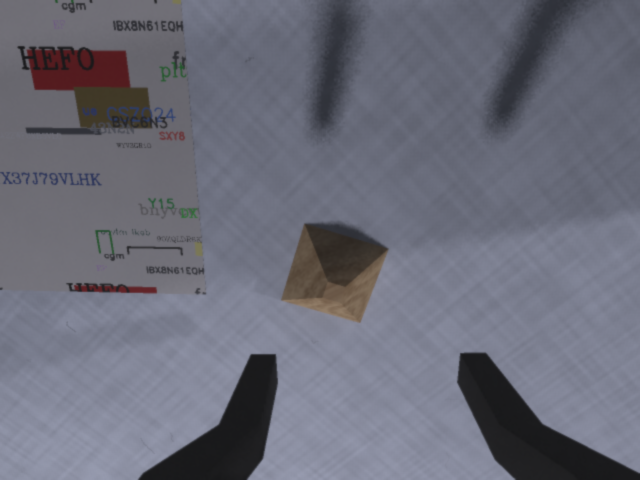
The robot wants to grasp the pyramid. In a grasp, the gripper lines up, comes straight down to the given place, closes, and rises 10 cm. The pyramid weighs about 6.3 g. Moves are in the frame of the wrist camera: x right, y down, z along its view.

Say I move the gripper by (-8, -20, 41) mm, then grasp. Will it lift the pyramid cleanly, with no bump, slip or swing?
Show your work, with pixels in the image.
Open fingertips: (269, 286) and (402, 285)
Their height above the table: 15 mm
Way in: clear.
The fingers overlap it by 3 mm from their tips.
They meet a corner or a slope.
That's too steep for friction to hold.
Answer: No.
